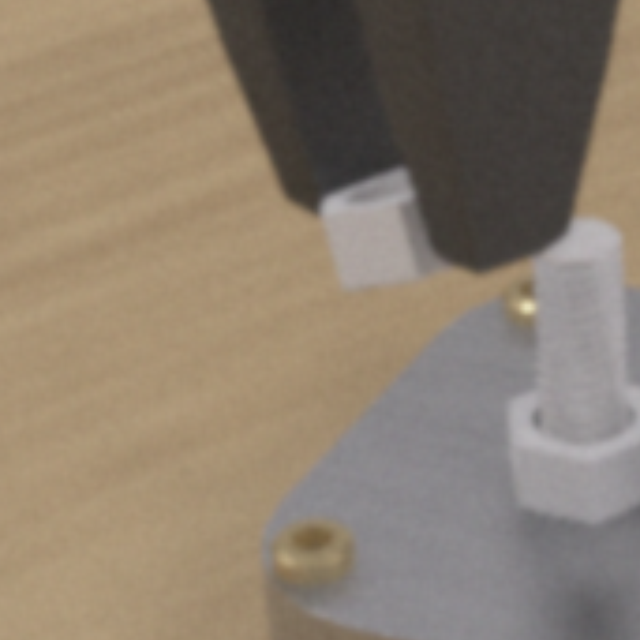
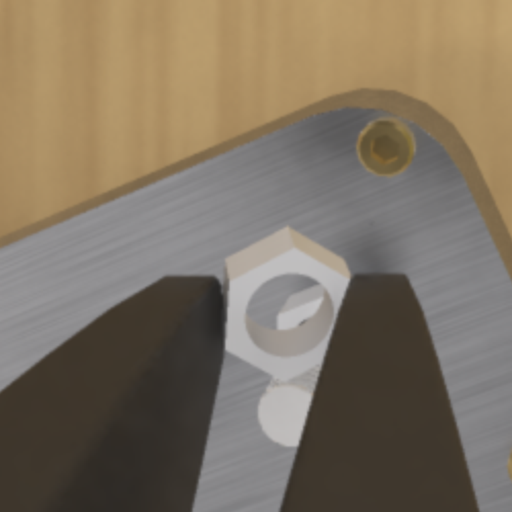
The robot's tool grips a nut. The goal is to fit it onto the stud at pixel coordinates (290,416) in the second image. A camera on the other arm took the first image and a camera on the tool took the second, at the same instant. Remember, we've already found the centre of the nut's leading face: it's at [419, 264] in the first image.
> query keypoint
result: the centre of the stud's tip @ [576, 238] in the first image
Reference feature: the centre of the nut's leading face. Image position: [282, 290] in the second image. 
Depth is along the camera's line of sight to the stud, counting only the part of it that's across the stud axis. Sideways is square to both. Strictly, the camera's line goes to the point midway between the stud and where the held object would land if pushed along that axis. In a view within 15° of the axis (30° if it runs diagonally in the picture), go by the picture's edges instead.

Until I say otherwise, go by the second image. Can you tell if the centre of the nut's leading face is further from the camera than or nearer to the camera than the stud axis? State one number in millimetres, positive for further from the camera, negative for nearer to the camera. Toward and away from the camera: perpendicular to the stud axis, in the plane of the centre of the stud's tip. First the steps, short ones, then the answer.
The second image: leading end at [282, 290], stud at [290, 416]
The first image: leading end at [419, 264], stud at [576, 238]
Let g be the gap along the axis, d the offset away from the second image's camera, and s the offset to the right in the second image
s ≈ -5.8 mm
In the second image it looks -8.4 mm out along the axis: 0.51 g + 0.86 d + 0.04 s = -8.4
In the first image it looks -1.2 mm out along the axis: 0.88 g + 0.09 d + 0.47 s = -1.2
Solving: g = 2.9 mm, d = -11.2 mm
Answer: -11.2
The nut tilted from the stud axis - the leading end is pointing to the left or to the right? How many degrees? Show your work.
Leading end at [282, 290]
10 mm back along its center line: [297, 342]
If it were straight, that would be at [248, 341]
The difference has a component of 42.7 px to the right
At about 13.54 px/mm, that's 42.7 / 13.54 = 3.2 mm
Its tail end leans asin(3.2 / 10) = 19° that way, so its leading end points to the left
Answer: 19° left
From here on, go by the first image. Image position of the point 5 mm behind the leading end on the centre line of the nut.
[397, 188]
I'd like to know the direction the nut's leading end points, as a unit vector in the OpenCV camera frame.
[0.26, 0.95, 0.15]
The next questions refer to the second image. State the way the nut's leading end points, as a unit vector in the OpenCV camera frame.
[-0.22, -0.19, 0.96]
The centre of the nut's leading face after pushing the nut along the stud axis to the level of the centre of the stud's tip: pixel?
[291, 277]
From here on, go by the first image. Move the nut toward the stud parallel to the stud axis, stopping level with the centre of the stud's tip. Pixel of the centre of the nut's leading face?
[421, 304]
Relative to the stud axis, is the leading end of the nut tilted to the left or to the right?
Right
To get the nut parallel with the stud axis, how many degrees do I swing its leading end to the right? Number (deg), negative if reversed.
-12
